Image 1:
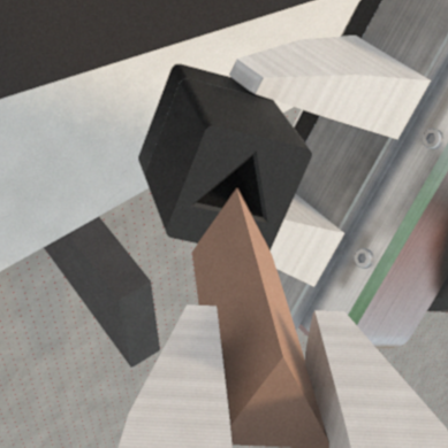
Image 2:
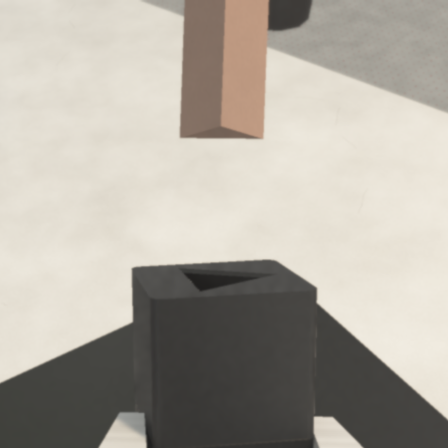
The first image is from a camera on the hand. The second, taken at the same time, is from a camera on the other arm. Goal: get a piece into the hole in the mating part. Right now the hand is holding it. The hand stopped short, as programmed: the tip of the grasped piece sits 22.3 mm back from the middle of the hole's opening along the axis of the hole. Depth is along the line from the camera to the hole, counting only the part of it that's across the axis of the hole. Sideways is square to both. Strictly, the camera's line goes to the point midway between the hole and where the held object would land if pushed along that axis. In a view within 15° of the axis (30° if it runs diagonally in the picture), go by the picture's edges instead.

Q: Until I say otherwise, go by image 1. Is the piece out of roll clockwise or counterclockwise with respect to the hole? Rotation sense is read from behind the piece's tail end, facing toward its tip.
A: Counterclockwise
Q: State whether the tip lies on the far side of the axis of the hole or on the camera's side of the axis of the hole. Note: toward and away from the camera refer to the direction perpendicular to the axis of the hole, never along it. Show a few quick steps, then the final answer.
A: Image 1: tip at (233, 232), hole at (238, 193)
Image 2: tip at (221, 134), hole at (218, 277)
Let g be the gap along the axis, d the offset away from image 1's camera, and s the offset to the right in image 1
s ≈ -4.1 mm
In image 1 it looks 5.5 mm out along the axis: 0.54 g + 0.84 d + 0.02 s = 5.5
In image 2 it looks 23.7 mm out along the axis: 0.97 g - 0.2 d - 0.12 s = 23.7
Solving: g = 22.3 mm, d = -7.7 mm
So: Camera's side
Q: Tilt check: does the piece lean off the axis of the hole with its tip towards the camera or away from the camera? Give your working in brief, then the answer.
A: Tip at (233, 232)
50 mm back along its center line: (269, 382)
If it were straight, that would be at (331, 428)
The difference has a component of 61.2 px towards the camera
At about 5.8 px/mm, that's 61.2 / 5.8 = 10.6 mm
Its tail end leans asin(10.6 / 50) = 12° that way, so its tip points away from the camera
So: Away
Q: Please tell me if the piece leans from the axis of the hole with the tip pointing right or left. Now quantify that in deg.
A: Right, 5°
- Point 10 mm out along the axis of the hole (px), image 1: (252, 219)
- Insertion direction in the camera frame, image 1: [-0.15, -0.41, 0.90]
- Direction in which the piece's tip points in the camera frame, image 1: [0.02, -0.28, 0.96]
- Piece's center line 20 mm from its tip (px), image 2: (225, 14)
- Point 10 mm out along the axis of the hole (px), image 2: (218, 216)
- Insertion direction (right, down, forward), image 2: [0.04, 0.97, 0.22]
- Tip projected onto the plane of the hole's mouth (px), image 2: (221, 265)
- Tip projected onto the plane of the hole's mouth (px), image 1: (204, 173)
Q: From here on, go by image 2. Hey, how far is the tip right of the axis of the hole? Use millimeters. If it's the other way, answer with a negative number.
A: 0.5
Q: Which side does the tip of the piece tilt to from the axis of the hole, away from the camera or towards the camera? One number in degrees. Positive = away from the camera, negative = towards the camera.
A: -13
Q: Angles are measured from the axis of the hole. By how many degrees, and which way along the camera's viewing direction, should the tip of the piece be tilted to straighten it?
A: 13° away from the camera
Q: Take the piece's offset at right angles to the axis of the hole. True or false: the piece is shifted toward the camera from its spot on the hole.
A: False
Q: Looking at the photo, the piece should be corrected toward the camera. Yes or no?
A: Yes
